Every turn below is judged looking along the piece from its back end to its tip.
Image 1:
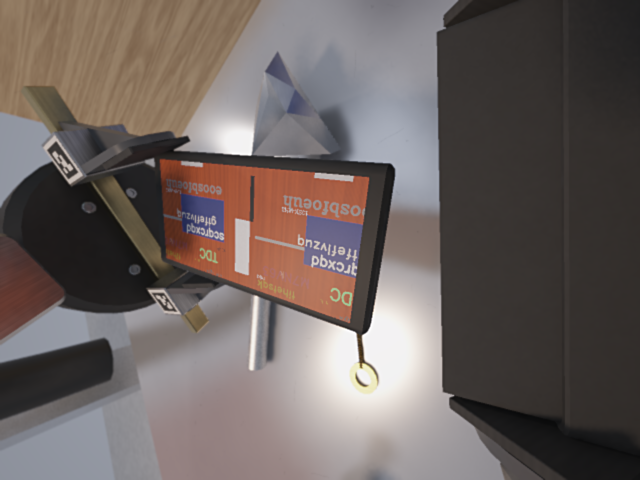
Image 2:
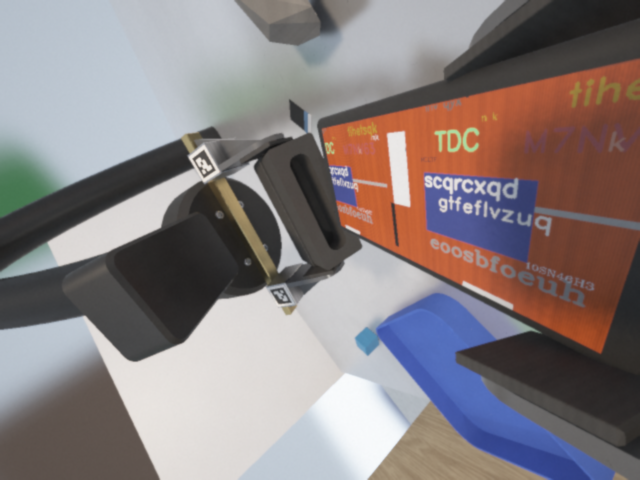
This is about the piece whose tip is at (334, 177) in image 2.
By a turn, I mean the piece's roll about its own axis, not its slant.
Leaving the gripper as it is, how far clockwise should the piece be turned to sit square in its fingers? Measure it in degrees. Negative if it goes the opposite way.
19
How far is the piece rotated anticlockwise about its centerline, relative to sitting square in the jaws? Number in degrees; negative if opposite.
19
